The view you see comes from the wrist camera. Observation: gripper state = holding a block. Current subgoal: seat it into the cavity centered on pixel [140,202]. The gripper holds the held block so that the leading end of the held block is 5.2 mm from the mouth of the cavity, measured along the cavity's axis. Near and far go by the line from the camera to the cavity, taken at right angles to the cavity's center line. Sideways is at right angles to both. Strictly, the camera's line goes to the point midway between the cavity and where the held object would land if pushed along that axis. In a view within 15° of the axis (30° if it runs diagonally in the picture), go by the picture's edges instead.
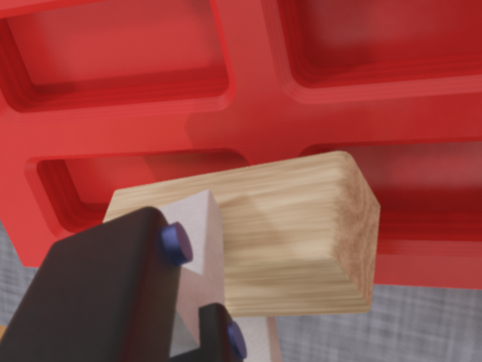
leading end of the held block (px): (238,199)
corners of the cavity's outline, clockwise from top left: (26,164), (243,156), (265,243), (59,238)
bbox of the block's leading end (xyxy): [110, 147, 383, 236]
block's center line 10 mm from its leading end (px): (227,243)
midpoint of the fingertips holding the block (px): (219,266)
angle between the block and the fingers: 28 degrees
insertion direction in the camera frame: [0.36, -0.54, 0.76]
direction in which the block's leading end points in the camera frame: [0.22, -0.80, 0.55]
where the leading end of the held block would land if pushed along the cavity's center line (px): (247,184)
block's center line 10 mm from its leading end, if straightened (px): (220,230)
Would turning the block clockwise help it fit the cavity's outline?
Yes.
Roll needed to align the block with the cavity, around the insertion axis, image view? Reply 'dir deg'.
cw 10
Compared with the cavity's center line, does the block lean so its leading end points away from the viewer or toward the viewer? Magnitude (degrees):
toward, 14 degrees
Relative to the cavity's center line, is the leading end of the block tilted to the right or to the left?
left
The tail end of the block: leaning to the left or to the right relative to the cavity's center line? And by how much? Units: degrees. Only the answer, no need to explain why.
right, 15 degrees
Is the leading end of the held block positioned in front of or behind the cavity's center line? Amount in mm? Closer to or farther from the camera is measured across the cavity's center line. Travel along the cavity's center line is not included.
in front, 20.8 mm
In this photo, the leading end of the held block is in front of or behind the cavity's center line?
in front
